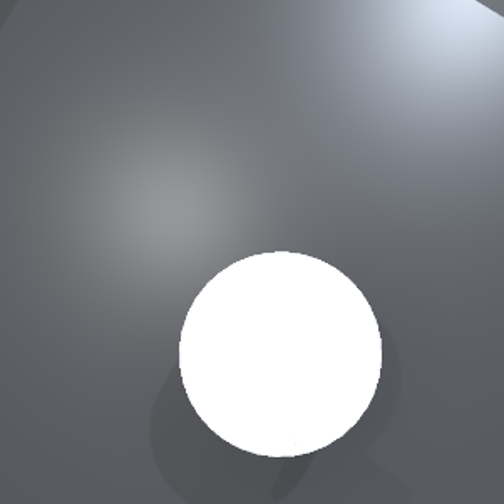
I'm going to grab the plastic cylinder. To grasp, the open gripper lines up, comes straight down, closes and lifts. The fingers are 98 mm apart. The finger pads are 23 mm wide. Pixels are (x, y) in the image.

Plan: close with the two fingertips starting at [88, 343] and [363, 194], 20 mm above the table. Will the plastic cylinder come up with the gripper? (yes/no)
no
